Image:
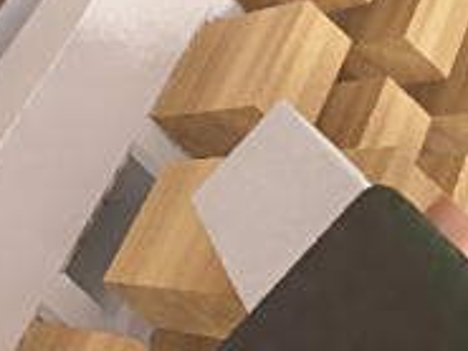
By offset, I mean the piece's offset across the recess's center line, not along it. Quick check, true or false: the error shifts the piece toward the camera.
False
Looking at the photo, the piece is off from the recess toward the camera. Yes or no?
No
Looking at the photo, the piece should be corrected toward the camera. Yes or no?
Yes
